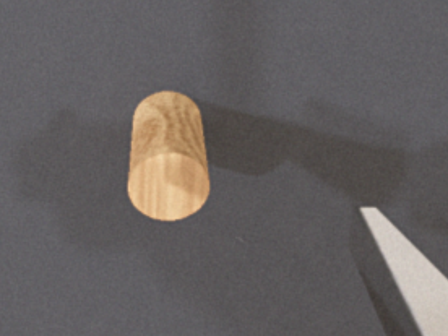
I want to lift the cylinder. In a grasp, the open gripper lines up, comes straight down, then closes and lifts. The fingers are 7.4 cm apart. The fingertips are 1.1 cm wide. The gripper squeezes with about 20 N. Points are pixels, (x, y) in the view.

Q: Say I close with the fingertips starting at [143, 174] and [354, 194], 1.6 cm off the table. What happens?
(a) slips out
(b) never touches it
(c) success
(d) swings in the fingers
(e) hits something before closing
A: e
